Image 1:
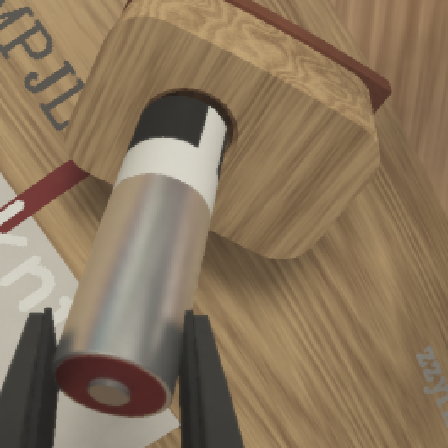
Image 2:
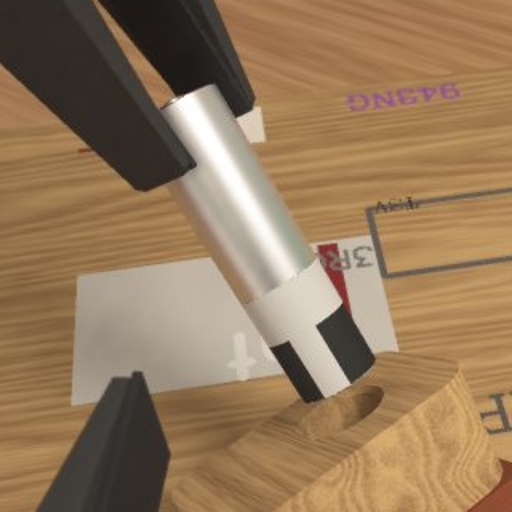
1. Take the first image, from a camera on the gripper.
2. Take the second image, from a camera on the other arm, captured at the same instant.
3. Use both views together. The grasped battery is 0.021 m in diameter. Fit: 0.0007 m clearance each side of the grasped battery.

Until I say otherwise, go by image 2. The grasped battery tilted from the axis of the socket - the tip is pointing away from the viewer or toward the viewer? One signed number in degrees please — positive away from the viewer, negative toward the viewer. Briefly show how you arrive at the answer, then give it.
If it were straight, the grasped battery would be seen about 71° from end-on
It's seen about 76° from end-on
Its back end leans 76 - 71 = 5° away from the viewer, so its tip points toward the viewer
So: -5

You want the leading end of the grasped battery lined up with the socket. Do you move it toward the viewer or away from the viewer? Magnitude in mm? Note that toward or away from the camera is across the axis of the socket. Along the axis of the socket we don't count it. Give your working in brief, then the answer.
Image 2: tip at (339, 380), socket at (339, 411)
Image 1: tip at (182, 131), socket at (187, 132)
Let g be the gap along the axis, d the offset away from image 2's camera, and s the offset to the right in image 2
s ≈ 3.7 mm
In image 2 it looks 6.9 mm out along the axis: 0.93 g + 0.36 d = 6.9
In image 1 it looks -1.2 mm across the axis (right is positive): -0.53 d - 0.85 s = -1.2
Solving: g = 8.8 mm, d = -3.7 mm
So: Away, 3.7 mm
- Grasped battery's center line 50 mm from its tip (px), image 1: (135, 295)
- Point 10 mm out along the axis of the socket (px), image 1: (181, 152)
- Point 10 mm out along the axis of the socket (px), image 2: (322, 378)
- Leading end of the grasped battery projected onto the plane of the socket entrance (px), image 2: (354, 409)
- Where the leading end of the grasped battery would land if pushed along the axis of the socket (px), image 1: (188, 114)
